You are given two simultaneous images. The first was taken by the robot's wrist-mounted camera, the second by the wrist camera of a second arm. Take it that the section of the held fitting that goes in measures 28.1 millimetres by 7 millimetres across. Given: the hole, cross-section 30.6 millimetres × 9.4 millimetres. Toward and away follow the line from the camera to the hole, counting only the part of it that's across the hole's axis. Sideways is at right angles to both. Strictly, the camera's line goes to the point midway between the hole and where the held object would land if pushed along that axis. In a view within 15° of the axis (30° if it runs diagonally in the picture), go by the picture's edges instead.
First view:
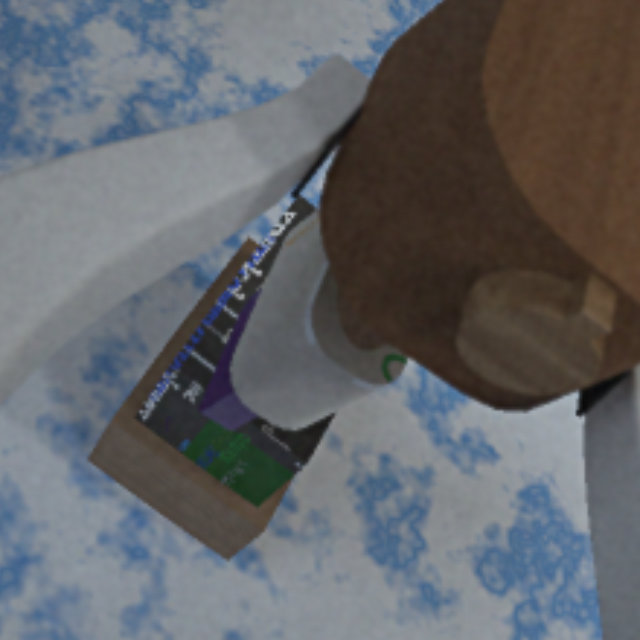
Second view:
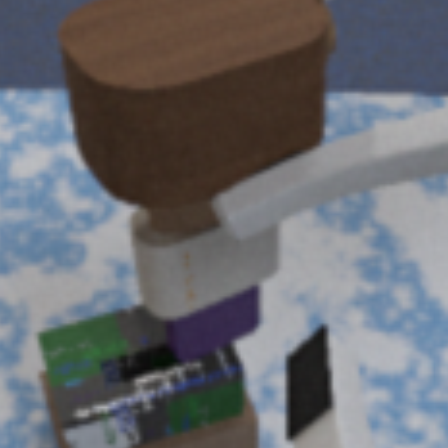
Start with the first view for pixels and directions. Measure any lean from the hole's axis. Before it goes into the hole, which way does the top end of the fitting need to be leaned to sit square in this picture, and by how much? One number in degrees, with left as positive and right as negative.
9°
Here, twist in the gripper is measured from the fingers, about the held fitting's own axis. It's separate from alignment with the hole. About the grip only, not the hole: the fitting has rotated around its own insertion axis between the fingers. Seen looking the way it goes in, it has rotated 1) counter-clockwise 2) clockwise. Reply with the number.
1
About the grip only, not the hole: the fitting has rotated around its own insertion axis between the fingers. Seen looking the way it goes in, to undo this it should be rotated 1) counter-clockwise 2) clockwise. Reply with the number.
2
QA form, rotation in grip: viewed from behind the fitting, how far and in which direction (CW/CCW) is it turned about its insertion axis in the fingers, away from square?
10° CCW
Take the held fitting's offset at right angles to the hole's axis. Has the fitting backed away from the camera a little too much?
No
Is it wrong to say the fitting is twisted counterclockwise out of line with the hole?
No
